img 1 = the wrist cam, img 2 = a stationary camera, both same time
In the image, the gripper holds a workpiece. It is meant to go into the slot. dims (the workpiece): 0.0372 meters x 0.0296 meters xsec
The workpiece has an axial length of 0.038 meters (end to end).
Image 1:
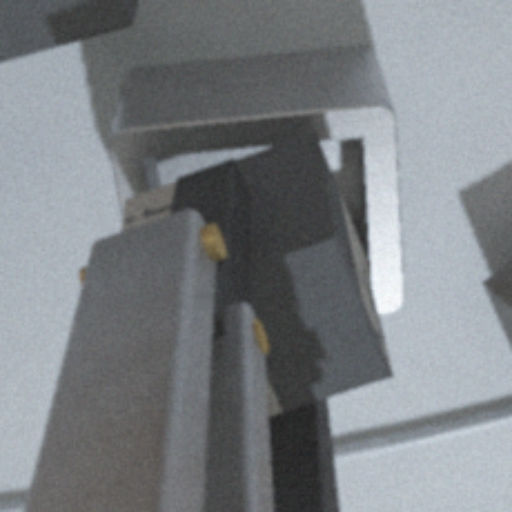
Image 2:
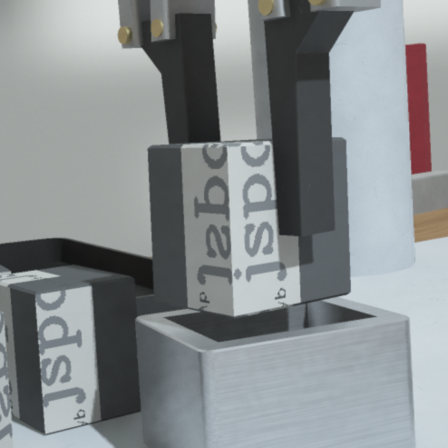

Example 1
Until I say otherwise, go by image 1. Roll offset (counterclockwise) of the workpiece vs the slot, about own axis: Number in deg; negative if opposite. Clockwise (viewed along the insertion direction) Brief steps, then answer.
Across its leading end, its midline runs from (160, 260) to (338, 197)
Matched to the slot, that would run from (154, 239) to (343, 219)
So it's rolled about 15° counterclockwise
Answer: 15
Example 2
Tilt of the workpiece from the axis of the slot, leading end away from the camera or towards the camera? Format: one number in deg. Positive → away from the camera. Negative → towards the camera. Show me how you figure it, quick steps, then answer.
If it were straight, the workpiece would be seen about 29° from end-on
It's seen about 29° from end-on
Its rear end leans 29 - 29 = 0°
Answer: 0
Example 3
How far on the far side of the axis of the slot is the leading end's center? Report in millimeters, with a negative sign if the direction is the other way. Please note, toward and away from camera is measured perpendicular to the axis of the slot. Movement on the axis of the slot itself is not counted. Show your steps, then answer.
Image 1: leading end at (248, 229), slot at (262, 226)
Image 2: leading end at (252, 299), slot at (267, 317)
Let g be the gap along the axis, d the offset away from image 1's camera, and s the offset to the right in image 1
s ≈ -2.6 mm
In image 1 it looks 0.5 mm out along the axis: 0.48 g + 0.87 d + 0.01 s = 0.5
In image 2 it looks 4.4 mm out along the axis: 0.98 g - 0.19 d + 0.08 s = 4.4
Solving: g = 4.4 mm, d = -1.8 mm
Answer: -1.8
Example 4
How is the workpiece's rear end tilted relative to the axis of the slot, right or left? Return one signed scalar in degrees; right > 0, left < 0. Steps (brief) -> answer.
Leading end at (248, 229)
20 mm back along its center line: (252, 285)
If it were straight, that would be at (249, 285)
The difference has a component of 2.1 px right
At about 5.77 px/mm, that's 2.1 / 5.77 = 0.4 mm
Its rear end leans asin(0.4 / 20) = 1° that way, so its leading end points left
Answer: 1
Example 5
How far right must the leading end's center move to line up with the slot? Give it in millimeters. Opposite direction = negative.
2.6
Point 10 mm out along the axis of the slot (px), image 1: (263, 252)
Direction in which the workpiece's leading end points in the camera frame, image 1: [-0.04, -0.50, 0.87]
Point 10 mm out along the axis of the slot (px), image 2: (264, 275)
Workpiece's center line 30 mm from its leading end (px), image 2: (247, 174)
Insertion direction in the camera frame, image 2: [0.06, 1.00, 0.07]
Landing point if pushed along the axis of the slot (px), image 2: (253, 317)
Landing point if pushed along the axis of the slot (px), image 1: (248, 218)
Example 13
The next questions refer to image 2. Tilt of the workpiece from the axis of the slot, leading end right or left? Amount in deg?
Left, 1 degree
